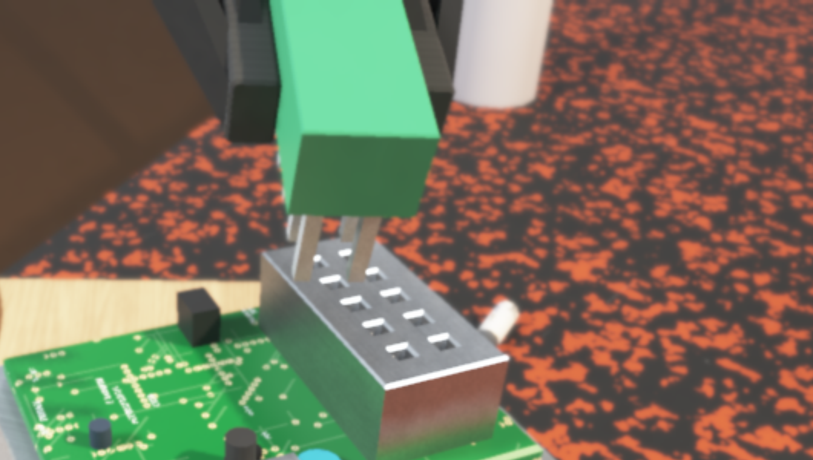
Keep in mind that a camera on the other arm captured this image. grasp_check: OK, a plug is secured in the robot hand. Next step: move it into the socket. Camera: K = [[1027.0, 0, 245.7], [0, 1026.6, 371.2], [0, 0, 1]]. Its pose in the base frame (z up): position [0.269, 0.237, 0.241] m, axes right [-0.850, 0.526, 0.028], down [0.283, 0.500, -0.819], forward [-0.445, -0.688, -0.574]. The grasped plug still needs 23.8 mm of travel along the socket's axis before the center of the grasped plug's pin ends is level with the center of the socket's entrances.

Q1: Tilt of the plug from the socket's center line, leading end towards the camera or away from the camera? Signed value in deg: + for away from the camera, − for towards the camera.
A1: +17
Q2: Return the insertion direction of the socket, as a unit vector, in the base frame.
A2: [0.00, 0.00, -1.00]
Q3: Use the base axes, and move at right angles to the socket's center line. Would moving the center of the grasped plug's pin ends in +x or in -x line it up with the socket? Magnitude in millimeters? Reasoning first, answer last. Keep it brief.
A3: Move right ≈ 11.5 mm, along [-0.78, 0.63, 0.00]
Move away from the camera ≈ 11.4 mm, along [-0.63, -0.78, 0.00]
x: 11.5 × -0.78 + 11.4 × -0.63 = -16.2 mm
Answer: -x, 16.2 mm
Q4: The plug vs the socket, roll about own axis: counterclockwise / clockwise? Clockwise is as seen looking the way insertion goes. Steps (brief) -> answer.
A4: Across its leading end, its midline runs from (282, 198) to (348, 200)
Matched to the socket, that would run from (285, 206) to (345, 192)
So it's rolled about 18° clockwise
Answer: clockwise
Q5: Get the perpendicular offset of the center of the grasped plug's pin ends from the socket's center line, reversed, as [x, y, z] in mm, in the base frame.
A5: [-16.1, -1.6, 0.0]
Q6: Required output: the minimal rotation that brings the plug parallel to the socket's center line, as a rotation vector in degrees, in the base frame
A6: [17, -6, 0]
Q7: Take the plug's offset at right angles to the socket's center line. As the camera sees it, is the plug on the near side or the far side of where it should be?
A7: the near side
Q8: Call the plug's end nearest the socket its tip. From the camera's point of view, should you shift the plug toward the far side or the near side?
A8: The far side
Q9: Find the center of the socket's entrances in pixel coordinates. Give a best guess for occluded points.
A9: (376, 300)
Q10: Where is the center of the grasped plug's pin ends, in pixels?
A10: (315, 199)
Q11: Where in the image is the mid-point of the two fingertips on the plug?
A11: (338, 117)
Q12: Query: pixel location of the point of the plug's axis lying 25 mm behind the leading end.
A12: (343, 63)
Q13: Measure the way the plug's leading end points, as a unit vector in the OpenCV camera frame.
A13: [-0.10, 0.60, 0.79]
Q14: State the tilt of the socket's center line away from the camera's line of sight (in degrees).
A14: 59 degrees
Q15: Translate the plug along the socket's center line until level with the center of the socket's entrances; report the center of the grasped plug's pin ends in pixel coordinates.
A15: (306, 328)
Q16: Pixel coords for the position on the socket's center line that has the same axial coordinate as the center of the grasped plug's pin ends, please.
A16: (390, 174)
